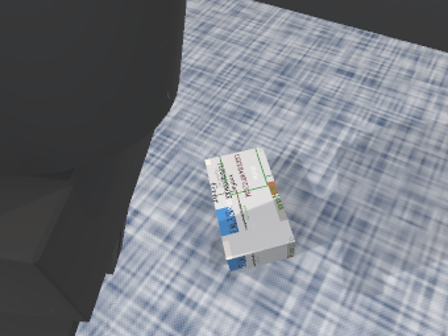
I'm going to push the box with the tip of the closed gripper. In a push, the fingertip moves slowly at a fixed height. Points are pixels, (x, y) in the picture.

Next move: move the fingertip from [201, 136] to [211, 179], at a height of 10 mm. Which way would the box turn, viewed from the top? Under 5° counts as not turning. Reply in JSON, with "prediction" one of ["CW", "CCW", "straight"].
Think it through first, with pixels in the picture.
In the picture, it goes mostly down.
The center of mass is at [247, 206].
The push's line passes left of the center of mass.
Pushing down, left of the center of mass, turns it counterclockwise.
Answer: {"prediction": "CCW"}
